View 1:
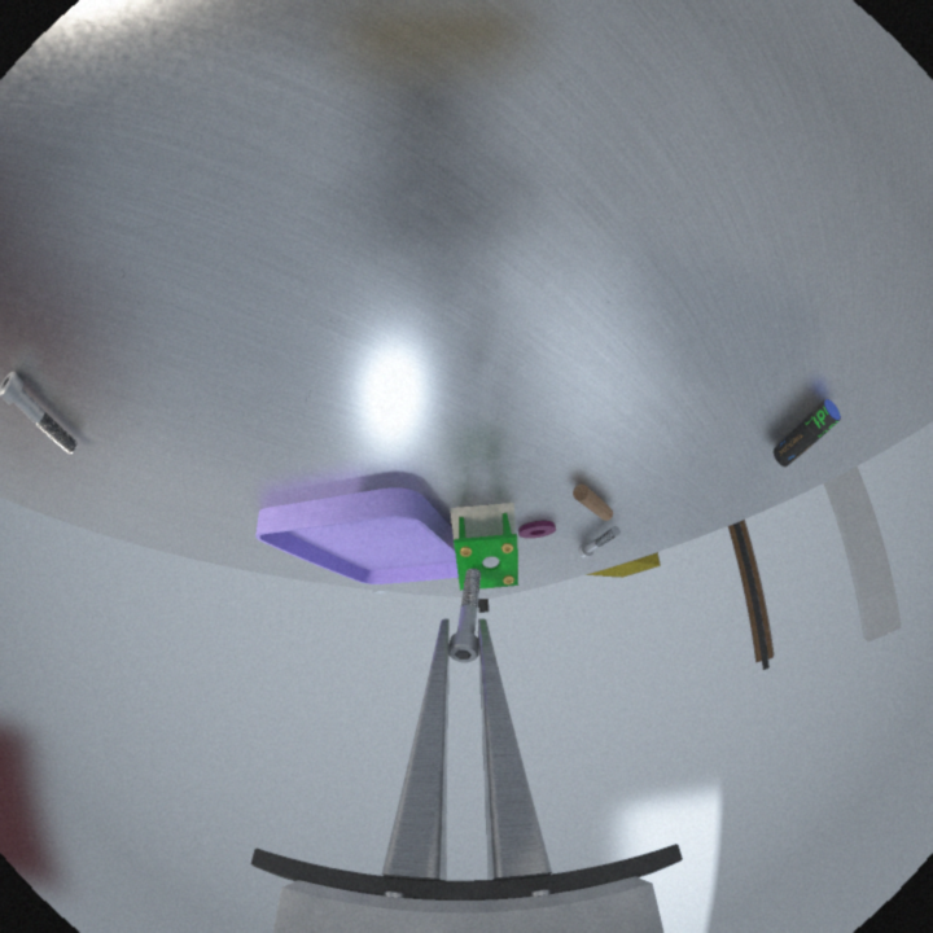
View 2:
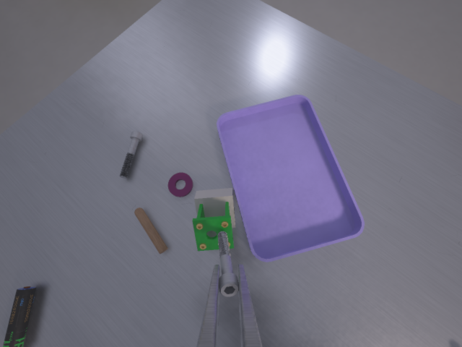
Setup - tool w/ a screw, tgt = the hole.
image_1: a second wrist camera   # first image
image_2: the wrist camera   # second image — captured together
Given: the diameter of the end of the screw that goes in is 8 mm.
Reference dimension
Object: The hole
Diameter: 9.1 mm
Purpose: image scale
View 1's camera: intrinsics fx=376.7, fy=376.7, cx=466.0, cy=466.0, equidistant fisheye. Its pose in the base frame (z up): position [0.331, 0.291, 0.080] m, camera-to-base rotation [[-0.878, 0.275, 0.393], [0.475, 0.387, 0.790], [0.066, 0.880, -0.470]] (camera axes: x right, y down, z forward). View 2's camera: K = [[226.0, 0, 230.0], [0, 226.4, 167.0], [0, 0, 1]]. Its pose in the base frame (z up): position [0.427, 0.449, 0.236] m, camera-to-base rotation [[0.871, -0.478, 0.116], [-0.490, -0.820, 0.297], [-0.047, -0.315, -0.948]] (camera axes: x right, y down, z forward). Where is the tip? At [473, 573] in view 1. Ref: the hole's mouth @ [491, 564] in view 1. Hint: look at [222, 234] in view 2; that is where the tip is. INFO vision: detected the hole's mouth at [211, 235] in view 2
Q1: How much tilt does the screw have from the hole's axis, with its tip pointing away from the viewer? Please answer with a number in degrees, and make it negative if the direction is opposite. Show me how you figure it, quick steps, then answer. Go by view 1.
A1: Tip at [473, 573]
50 mm back along its center line: [463, 648]
If it were straight, that would be at [476, 647]
The difference has a component of 0.7 px away from the viewer
At about 1.54 px/mm, that's 0.7 / 1.54 = 0.5 mm
Its tail end leans asin(0.5 / 50) = 1° that way, so its tip points toward the viewer
So: -1

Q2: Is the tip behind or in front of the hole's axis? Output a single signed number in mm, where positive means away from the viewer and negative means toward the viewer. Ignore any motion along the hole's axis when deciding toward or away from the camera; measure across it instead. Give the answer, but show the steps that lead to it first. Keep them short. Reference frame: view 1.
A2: View 1: tip at [473, 573], hole at [491, 564]
View 2: tip at [222, 234], hole at [211, 235]
Let g be the gap along the axis, d the offset away from view 1's camera, and s the offset to the right in view 1
s ≈ -9.5 mm
In view 1 it looks 3.8 mm out along the axis: 0.6 g + 0.8 d + 0.03 s = 3.8
In view 2 it looks -1.1 mm out along the axis: 0.62 g - 0.77 d + 0.15 s = -1.1
Solving: g = 3.6 mm, d = 2.4 mm
So: 2.4

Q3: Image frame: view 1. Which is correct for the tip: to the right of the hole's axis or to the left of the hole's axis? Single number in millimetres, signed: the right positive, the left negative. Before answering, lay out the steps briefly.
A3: Tip at [473, 573], hole at [491, 564]
Gap along the axis ≈ 3.5 mm
Pushed straight in, it lands at [473, 569]
Its miss has a component of 18.4 px to the left
Scale that way ≈ 1.93 px/mm
Offset = 18.4 / 1.93 = 9.5 mm
So: -9.5

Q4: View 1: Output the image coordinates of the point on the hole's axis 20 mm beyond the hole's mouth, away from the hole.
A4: [494, 589]

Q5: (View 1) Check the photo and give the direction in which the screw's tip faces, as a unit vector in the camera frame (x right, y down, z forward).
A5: [0.09, -0.38, 0.92]

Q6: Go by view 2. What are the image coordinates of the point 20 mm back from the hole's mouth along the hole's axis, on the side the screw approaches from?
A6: [209, 252]

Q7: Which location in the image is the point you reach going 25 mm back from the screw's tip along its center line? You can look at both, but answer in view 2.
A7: [225, 256]

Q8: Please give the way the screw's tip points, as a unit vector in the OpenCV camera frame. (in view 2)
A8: [-0.12, -0.35, 0.93]

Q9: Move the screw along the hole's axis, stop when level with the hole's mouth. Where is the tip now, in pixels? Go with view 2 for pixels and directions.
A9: [222, 232]

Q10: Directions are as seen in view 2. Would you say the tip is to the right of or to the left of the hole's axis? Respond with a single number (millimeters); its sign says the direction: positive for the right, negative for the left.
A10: 9.0

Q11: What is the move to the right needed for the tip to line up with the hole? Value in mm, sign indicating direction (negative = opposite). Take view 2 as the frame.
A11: -9.0
